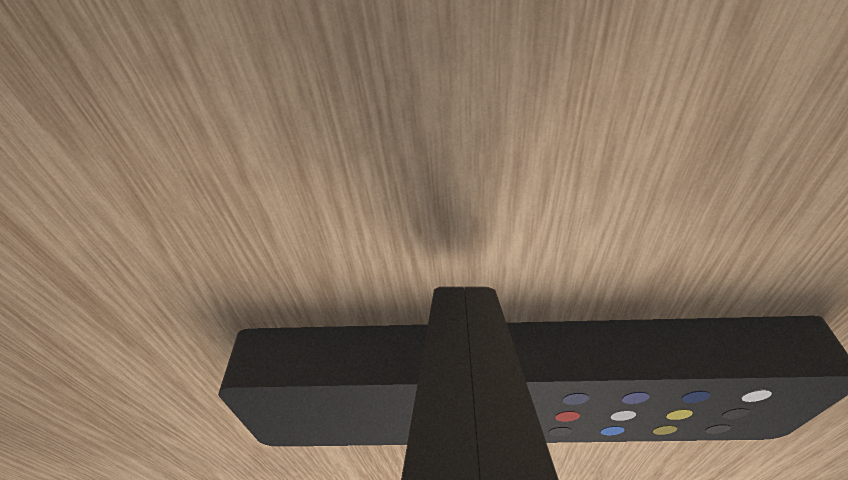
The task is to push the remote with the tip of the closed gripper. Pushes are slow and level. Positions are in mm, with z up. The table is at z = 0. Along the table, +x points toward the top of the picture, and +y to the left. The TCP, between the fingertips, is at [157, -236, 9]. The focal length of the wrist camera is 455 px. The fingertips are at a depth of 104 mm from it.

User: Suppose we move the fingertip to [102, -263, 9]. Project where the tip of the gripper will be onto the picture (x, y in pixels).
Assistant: [538, 398]

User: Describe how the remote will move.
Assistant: It slides along with almost no turn.
